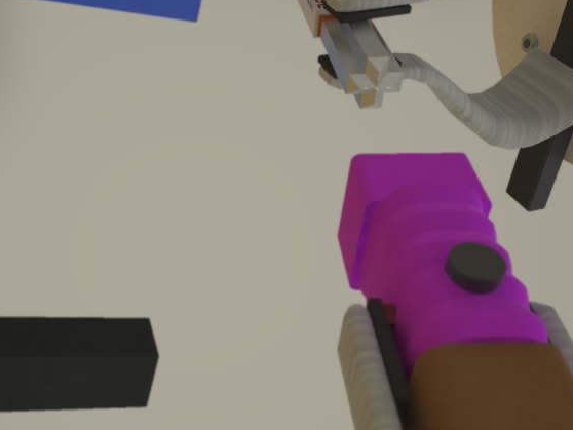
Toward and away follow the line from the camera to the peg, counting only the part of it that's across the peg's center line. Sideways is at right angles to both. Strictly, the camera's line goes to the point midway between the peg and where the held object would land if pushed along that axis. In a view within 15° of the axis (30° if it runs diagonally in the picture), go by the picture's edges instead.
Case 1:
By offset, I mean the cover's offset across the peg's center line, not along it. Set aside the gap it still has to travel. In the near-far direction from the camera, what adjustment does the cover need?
Move it nearer the camera.
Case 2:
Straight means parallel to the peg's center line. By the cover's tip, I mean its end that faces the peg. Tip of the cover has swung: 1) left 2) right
2
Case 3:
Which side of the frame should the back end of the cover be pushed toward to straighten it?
Right
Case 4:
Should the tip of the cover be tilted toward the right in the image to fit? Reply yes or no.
no
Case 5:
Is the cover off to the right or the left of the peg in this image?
The left
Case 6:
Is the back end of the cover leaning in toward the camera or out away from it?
away
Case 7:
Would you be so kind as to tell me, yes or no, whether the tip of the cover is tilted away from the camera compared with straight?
No
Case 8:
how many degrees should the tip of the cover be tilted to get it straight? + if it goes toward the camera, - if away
-2°
